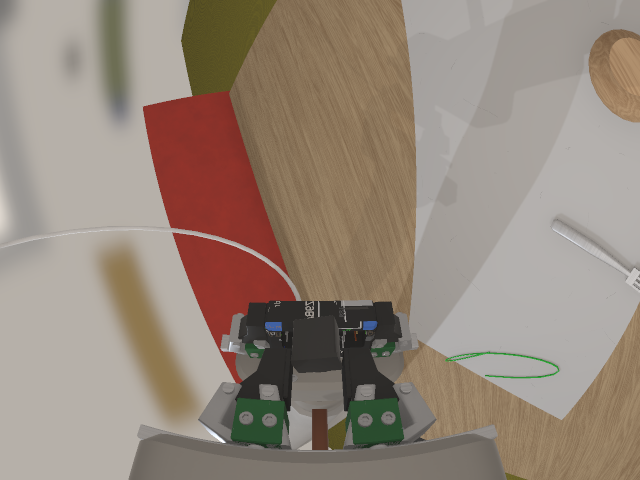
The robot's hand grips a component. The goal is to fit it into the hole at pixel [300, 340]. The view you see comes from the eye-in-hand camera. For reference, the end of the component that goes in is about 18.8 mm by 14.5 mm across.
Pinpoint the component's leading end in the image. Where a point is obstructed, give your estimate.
(316, 325)

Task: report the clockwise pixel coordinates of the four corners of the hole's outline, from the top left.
(279, 331), (319, 331), (318, 348), (282, 348)

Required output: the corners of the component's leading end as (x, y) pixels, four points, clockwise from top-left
(292, 319), (334, 314), (339, 330), (301, 334)

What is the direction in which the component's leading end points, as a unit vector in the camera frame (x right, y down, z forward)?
[-0.01, -0.67, 0.74]

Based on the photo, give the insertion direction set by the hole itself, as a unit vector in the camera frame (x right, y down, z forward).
[-0.02, -0.55, 0.83]

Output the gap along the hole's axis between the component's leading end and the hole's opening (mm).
2

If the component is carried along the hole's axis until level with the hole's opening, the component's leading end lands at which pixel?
(316, 322)

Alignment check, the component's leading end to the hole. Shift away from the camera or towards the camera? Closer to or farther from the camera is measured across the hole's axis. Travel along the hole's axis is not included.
Away

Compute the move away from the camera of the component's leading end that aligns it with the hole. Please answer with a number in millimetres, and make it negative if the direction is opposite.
15

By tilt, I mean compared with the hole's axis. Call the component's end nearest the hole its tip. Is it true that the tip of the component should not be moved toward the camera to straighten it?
Yes

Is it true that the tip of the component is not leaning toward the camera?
No

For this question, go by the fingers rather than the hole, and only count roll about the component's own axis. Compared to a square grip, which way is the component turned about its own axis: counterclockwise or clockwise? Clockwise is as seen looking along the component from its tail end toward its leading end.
Counterclockwise

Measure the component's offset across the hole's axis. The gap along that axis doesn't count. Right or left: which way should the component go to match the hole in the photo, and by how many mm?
Left, 8 mm

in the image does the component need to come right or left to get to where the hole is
left

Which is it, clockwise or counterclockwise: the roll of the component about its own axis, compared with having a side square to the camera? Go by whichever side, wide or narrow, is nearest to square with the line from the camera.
Counterclockwise

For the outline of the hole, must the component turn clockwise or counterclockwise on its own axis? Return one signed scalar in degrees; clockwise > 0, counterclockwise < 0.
13

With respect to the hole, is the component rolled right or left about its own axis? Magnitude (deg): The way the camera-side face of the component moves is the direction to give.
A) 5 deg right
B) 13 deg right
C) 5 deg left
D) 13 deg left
D
